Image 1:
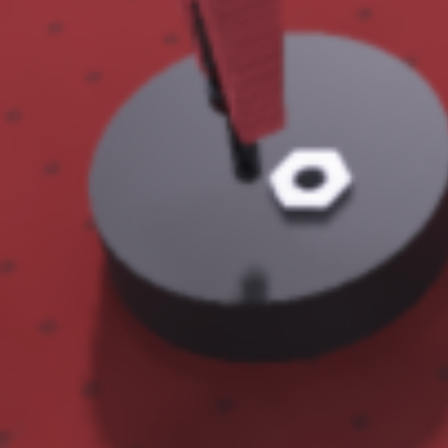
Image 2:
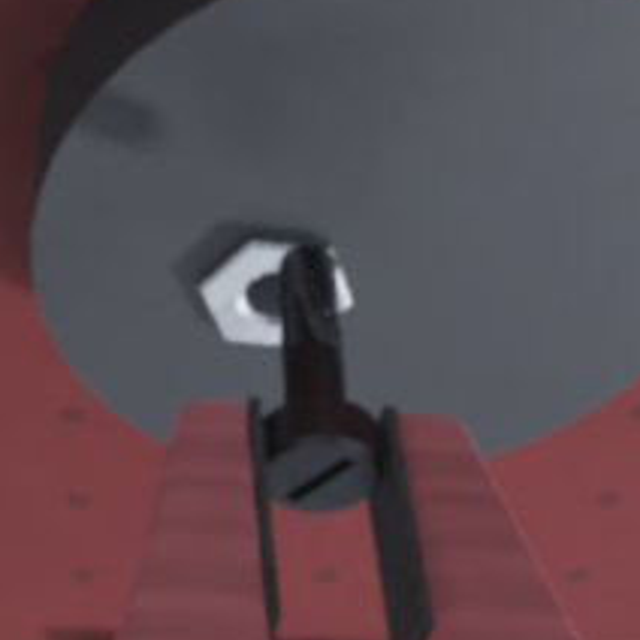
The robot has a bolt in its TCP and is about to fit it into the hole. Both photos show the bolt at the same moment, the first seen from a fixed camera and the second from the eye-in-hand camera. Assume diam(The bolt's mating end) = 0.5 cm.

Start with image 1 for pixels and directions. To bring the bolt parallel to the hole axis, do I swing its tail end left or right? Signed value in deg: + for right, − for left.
-2
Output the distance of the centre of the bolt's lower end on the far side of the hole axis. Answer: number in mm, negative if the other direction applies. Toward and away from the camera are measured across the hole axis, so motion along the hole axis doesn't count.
-2.3
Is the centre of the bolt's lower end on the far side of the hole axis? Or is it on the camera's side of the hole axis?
Camera's side
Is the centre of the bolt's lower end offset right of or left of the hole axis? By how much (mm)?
Left, 10.2 mm
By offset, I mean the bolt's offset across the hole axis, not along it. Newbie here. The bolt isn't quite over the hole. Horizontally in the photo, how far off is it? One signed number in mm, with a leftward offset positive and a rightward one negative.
+10.2 mm
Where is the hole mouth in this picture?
(310, 177)
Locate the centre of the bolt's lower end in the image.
(248, 173)
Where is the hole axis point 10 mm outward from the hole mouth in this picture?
(302, 138)
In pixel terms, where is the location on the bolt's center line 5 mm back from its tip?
(245, 153)
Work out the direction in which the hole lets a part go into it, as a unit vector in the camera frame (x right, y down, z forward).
[0.04, 0.73, 0.68]
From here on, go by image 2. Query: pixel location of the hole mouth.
(275, 298)
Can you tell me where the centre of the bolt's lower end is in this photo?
(307, 264)
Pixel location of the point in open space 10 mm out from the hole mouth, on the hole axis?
(282, 376)
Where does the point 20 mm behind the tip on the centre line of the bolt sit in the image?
(317, 447)
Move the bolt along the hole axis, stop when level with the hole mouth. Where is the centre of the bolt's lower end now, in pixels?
(300, 213)
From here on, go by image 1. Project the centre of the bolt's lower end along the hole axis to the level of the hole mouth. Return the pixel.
(253, 199)
